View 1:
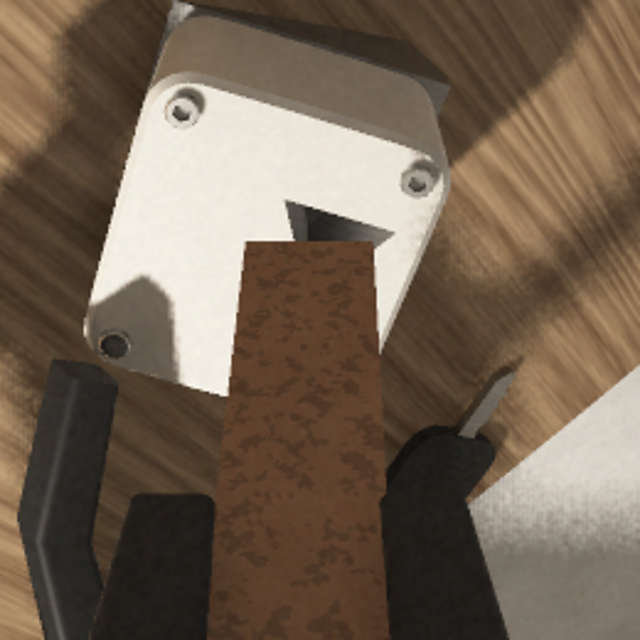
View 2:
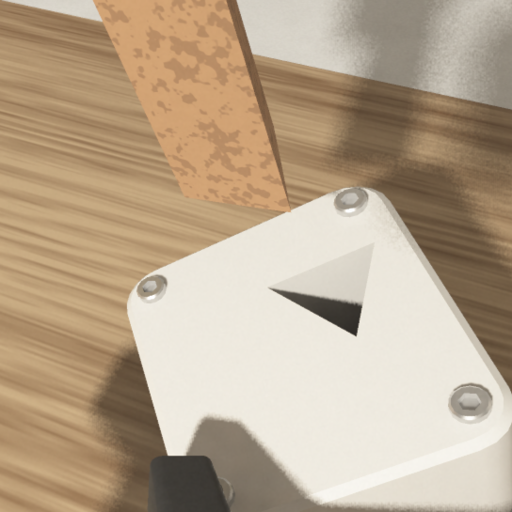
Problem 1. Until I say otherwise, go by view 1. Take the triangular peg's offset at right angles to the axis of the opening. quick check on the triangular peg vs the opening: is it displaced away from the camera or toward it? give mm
toward the camera, 7.9 mm

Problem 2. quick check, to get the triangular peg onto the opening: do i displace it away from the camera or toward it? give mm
away from the camera, 7.9 mm

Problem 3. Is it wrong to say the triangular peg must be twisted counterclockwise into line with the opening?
Yes

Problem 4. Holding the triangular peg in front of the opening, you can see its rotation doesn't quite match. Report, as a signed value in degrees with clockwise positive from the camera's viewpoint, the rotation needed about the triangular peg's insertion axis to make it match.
+19 degrees

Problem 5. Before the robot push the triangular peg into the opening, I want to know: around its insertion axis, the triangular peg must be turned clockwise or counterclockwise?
Clockwise

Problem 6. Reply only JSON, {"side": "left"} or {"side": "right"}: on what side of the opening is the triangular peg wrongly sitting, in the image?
{"side": "left"}

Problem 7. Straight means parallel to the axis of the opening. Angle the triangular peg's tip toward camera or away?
away
